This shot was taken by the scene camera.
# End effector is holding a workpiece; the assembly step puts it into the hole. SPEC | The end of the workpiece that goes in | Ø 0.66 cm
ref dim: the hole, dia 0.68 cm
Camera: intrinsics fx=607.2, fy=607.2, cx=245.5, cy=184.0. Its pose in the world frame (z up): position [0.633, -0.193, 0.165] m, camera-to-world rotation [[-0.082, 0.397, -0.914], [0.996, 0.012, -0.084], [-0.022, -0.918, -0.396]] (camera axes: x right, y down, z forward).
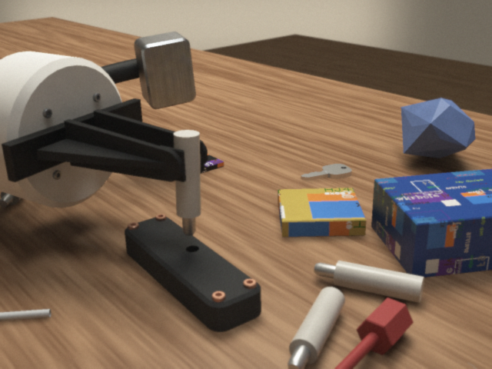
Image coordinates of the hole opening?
(192, 248)
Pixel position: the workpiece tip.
(189, 233)
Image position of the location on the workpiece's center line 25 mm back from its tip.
(188, 186)
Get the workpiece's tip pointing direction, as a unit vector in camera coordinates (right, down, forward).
[-0.01, 0.93, 0.35]
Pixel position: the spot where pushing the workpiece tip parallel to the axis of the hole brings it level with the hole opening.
(190, 249)
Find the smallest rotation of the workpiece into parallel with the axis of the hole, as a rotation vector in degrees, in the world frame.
[2, 3, 0]
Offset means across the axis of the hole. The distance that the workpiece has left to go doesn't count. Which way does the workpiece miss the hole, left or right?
left
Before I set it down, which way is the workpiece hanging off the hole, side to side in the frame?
Left
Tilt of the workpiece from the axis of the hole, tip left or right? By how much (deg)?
2 degrees left
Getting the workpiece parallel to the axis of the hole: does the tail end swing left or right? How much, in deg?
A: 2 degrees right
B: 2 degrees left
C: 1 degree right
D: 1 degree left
B
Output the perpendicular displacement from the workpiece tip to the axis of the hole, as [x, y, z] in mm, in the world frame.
[-0.9, 0.9, 0.0]
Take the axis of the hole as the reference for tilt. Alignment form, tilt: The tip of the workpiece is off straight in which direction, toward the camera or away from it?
The tip is off straight by 2° toward the camera.
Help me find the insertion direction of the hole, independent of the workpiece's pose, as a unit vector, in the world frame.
[0.00, 0.00, -1.00]
